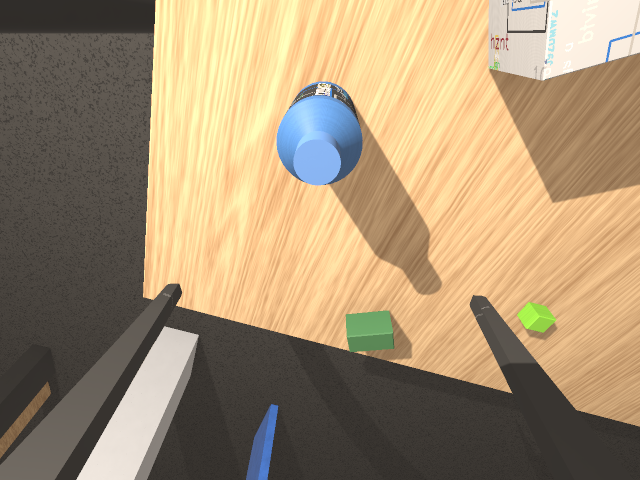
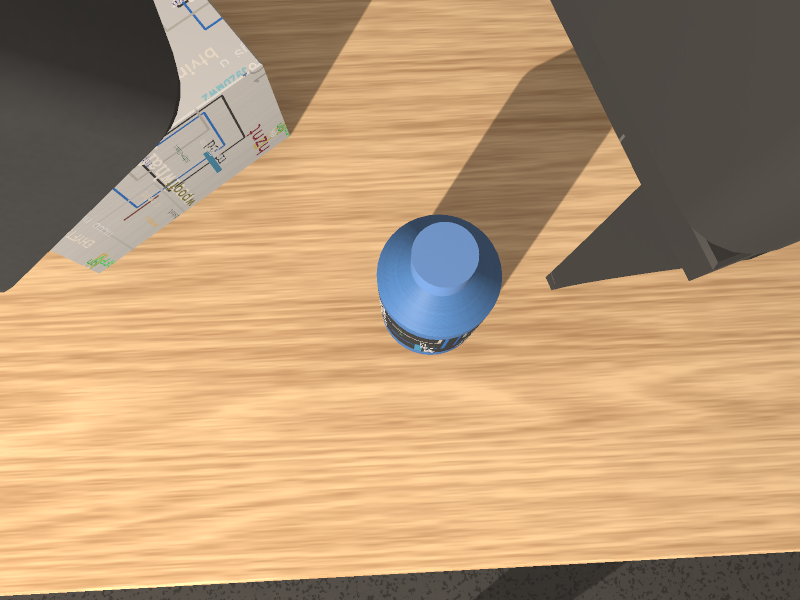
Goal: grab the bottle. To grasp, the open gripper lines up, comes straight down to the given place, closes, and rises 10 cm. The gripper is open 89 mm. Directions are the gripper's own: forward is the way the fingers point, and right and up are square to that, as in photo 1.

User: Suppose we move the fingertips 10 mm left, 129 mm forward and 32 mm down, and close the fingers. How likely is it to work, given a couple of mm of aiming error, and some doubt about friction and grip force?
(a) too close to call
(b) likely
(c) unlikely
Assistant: c

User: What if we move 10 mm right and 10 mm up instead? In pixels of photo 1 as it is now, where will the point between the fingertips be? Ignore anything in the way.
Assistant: (359, 270)

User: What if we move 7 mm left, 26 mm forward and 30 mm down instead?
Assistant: (307, 301)
